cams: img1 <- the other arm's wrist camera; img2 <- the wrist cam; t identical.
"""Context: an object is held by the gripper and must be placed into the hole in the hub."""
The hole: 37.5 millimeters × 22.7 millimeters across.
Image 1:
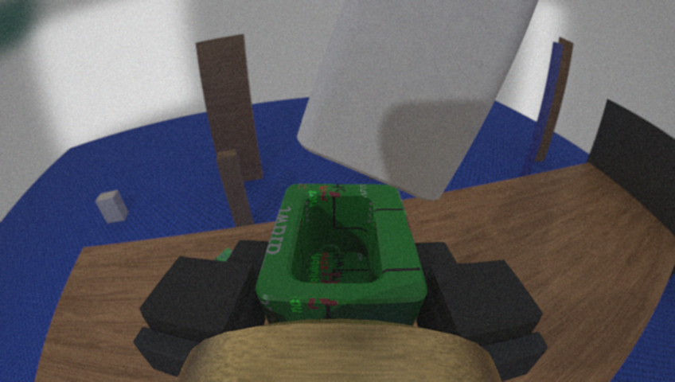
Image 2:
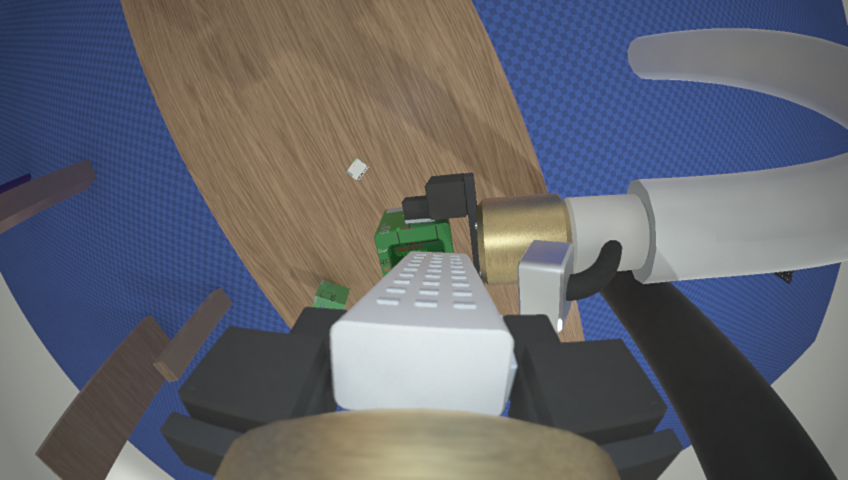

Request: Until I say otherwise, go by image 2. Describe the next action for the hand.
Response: Tilt the object's rear end 3° to the right and 20° further from the camera, pivoting on its tip. Twist it 10° anticlockwise, as seen from its rear end. Move the object 12.9 mm to the left and 9.4 mm further from the camera. Then guide it straight in.
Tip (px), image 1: (375, 135)
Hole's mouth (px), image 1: (337, 228)
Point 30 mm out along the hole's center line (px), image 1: (337, 126)
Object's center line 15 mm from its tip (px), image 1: (410, 56)
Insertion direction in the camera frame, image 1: [0.00, 0.85, 0.53]
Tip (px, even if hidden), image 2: (437, 269)
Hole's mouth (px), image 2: (416, 257)
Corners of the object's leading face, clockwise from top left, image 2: (408, 252), (468, 254), (466, 287), (407, 284)
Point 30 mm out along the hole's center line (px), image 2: (415, 280)
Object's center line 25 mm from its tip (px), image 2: (436, 277)
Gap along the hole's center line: 33.2 mm
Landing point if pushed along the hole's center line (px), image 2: (436, 245)
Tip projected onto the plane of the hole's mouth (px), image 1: (365, 266)
